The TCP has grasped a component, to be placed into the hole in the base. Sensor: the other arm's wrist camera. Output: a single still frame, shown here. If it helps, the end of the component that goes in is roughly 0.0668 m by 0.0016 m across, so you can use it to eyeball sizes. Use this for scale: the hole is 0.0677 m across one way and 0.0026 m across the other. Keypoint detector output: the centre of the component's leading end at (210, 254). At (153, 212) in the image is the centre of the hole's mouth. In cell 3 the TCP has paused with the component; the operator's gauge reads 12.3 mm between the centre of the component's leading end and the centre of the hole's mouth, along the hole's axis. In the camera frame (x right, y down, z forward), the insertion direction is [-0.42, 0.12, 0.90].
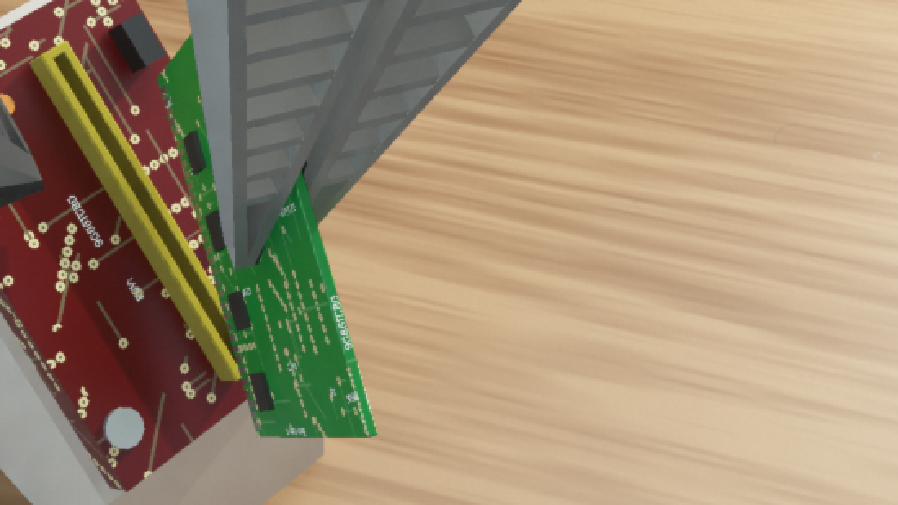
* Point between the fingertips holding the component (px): (257, 247)
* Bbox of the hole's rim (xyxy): [54, 54, 248, 367]
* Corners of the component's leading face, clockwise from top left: (158, 84), (167, 83), (263, 427), (255, 430)
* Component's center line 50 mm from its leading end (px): (287, 210)
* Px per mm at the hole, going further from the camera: 4.9
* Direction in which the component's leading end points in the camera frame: [-0.22, 0.18, 0.96]
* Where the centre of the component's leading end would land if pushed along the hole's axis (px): (183, 258)
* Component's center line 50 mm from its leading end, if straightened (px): (352, 230)

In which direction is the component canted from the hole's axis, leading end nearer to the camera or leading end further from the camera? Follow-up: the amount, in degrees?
Further, 11°

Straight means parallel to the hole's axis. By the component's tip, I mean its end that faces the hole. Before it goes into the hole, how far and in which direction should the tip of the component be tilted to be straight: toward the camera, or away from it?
11° toward the camera

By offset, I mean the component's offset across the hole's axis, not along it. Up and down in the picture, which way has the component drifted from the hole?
Down

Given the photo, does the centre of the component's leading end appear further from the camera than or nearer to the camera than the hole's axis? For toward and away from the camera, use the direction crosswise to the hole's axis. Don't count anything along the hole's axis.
Further

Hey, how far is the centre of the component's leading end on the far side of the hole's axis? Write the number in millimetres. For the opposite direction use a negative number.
4.1

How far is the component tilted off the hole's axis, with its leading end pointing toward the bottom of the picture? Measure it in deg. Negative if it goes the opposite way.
5

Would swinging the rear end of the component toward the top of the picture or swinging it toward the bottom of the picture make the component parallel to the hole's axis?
Down

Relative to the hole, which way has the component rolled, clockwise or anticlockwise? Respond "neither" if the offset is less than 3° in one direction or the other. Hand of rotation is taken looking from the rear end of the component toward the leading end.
Clockwise

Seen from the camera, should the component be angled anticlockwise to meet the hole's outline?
Yes
